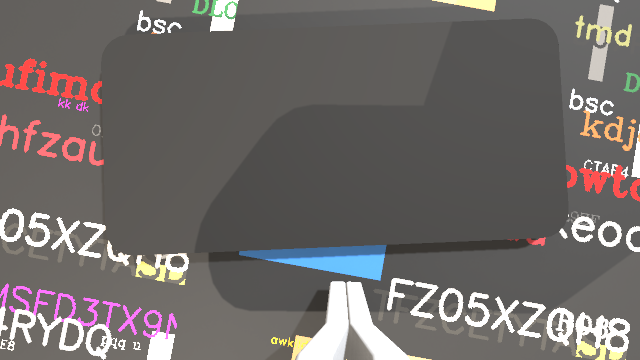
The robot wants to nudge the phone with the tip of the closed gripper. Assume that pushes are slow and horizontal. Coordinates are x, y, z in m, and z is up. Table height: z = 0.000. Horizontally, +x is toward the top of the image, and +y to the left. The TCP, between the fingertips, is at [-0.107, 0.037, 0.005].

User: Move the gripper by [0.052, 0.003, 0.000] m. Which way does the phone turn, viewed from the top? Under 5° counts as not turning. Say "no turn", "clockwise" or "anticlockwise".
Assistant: no turn

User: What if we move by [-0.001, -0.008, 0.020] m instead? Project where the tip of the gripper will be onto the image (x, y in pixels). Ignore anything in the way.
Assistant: [376, 323]
